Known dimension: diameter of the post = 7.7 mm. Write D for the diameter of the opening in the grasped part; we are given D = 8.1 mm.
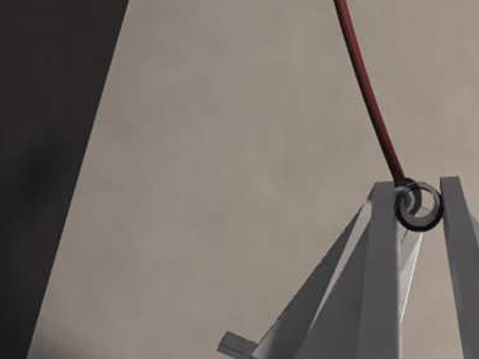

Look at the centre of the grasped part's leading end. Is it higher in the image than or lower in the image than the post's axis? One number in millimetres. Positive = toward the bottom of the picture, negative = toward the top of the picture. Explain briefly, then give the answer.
Leading end at (418, 201), post at (400, 200)
Gap along the axis ≈ 12.7 mm
Pushed straight on, it lands at (418, 200)
Its miss has a component of 0.6 px toward the top of the picture
Scale that way ≈ 3.5 px/mm
Offset = 0.6 / 3.5 = 0.2 mm
=> -0.2
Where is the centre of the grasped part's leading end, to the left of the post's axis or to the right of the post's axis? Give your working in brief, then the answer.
Leading end at (418, 201), post at (400, 200)
Gap along the axis ≈ 12.7 mm
Pushed straight on, it lands at (418, 200)
Its miss has a component of 18.0 px to the right
Scale that way ≈ 3.53 px/mm
Offset = 18.0 / 3.53 = 5.1 mm
=> right
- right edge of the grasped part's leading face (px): (439, 201)
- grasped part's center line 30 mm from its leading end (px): (419, 207)
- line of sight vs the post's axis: 3°
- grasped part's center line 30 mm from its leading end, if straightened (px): (419, 207)
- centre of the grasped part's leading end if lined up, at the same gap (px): (399, 202)
